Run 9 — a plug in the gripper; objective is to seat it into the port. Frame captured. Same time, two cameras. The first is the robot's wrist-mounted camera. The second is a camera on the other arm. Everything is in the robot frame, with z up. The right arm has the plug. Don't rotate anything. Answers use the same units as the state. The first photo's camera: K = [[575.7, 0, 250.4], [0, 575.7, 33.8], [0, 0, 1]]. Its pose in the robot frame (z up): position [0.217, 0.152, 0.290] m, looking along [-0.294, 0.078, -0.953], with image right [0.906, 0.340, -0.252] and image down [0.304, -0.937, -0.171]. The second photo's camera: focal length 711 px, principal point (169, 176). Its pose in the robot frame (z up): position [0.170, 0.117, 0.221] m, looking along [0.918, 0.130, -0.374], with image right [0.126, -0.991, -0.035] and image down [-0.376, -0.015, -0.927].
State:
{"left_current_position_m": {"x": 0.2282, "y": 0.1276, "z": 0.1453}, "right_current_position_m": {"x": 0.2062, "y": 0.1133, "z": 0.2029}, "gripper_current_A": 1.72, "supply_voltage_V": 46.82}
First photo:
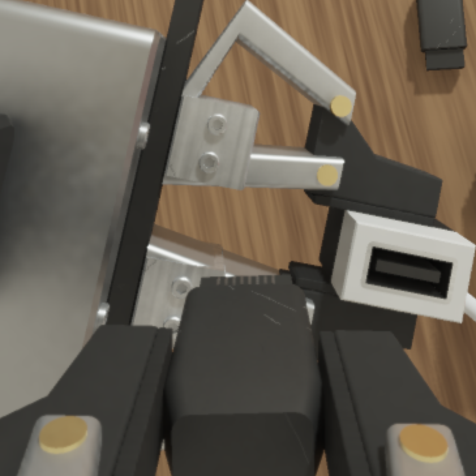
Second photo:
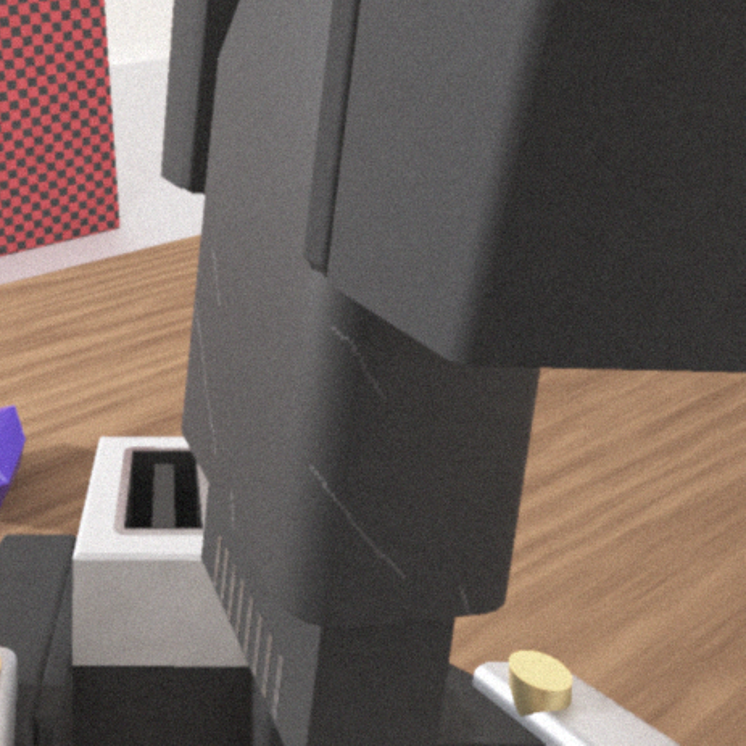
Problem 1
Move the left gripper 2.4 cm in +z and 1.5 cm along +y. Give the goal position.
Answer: {"x": 0.2282, "y": 0.1426, "z": 0.1693}
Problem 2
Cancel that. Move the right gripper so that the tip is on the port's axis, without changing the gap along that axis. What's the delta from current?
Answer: {"x": 0.0295, "y": 0.0124, "z": -0.0104}
